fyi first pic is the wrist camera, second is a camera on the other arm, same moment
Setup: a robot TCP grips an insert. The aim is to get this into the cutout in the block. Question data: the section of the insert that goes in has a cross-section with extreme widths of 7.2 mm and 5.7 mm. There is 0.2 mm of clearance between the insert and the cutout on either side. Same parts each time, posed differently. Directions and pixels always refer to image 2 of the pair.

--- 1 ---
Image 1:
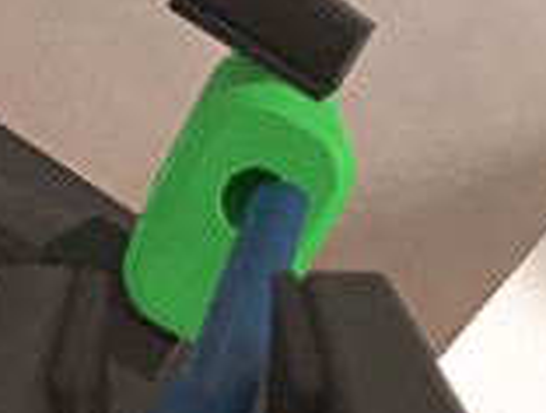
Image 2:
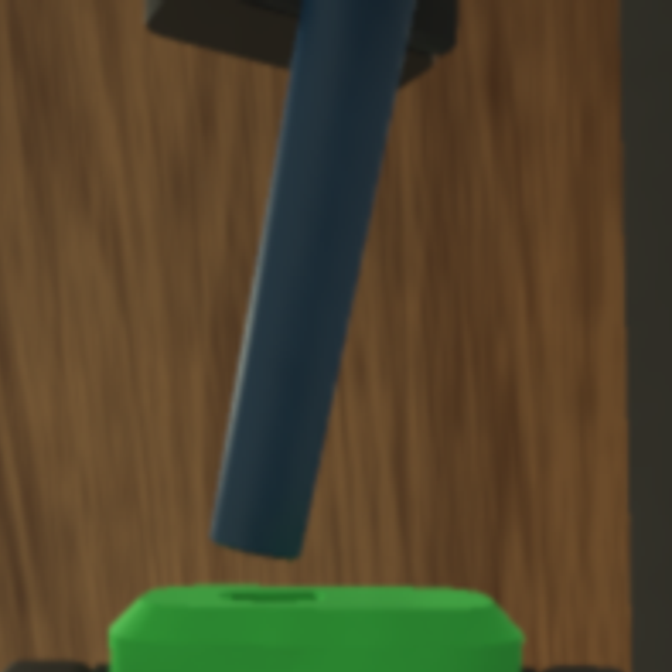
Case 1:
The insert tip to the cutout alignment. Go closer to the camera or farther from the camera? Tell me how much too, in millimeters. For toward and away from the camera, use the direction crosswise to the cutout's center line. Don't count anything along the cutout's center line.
closer, 2.6 mm
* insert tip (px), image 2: [254, 549]
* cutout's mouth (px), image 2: [271, 595]
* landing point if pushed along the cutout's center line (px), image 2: [255, 591]

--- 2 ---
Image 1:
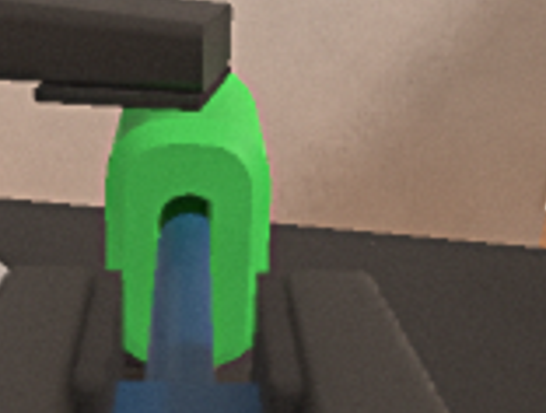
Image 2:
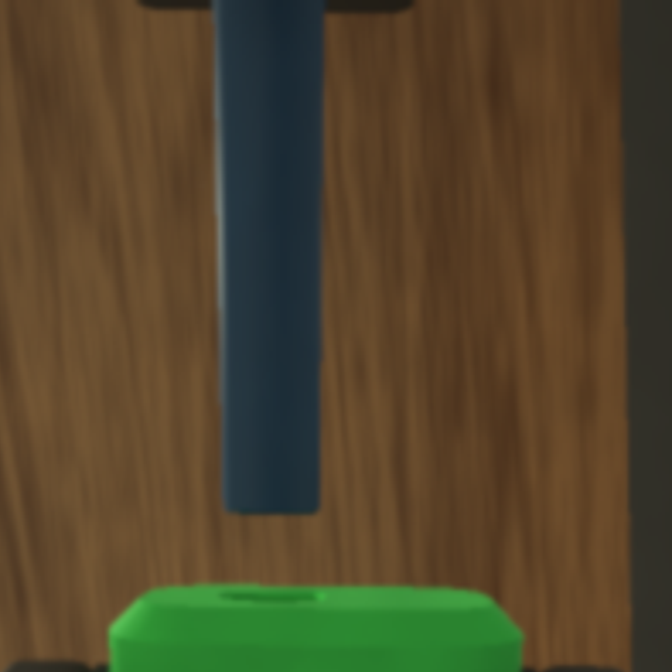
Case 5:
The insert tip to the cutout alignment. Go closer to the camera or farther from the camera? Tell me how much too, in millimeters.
0.0 mm
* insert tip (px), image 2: [271, 513]
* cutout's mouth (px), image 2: [271, 595]
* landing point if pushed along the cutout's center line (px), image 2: [271, 595]
